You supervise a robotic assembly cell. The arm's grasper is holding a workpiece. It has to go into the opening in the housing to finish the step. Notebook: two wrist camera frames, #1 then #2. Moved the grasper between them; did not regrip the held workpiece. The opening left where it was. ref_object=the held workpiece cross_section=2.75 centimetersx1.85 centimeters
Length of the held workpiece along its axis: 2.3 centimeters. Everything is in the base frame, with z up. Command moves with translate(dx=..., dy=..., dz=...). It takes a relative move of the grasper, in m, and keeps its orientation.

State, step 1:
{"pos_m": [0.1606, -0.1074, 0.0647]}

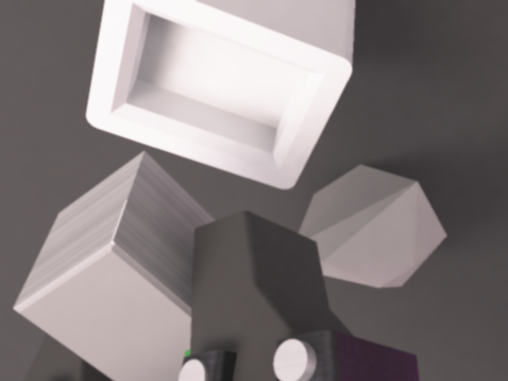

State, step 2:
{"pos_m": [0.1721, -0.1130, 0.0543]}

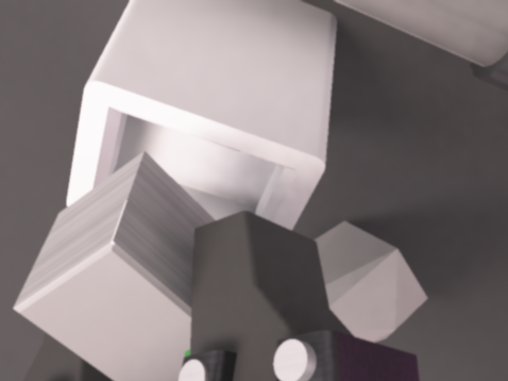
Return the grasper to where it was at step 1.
translate(dx=-0.0115, dy=0.0056, dz=0.0104)
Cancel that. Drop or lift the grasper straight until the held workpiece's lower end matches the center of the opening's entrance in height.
translate(dx=0.0000, dy=0.0000, dz=-0.0134)
